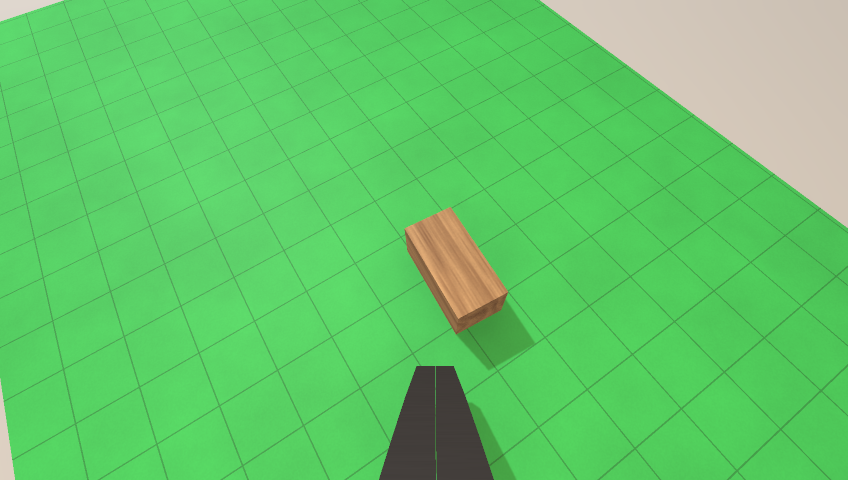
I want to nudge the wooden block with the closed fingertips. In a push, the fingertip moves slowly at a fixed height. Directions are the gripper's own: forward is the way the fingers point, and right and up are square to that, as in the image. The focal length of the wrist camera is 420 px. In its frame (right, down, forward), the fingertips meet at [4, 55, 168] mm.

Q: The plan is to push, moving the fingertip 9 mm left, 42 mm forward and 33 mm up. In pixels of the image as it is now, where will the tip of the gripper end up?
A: [415, 258]

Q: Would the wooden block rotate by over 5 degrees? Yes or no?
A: Yes

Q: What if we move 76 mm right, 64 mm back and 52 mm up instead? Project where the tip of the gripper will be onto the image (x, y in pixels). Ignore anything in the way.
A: [798, 386]

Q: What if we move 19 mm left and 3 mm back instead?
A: [387, 383]
